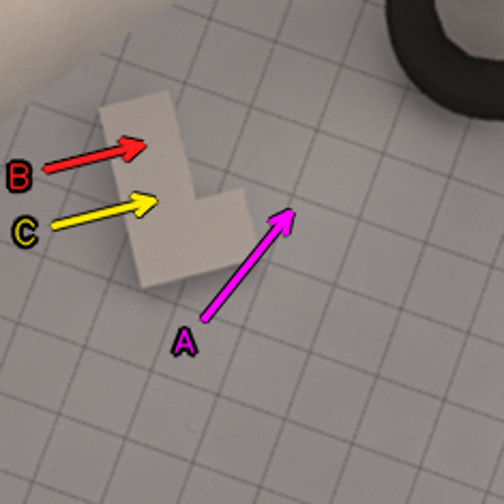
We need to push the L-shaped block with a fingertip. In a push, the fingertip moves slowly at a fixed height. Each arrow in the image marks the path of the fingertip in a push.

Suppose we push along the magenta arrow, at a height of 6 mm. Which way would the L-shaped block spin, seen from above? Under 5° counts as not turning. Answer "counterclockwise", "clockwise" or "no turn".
counterclockwise
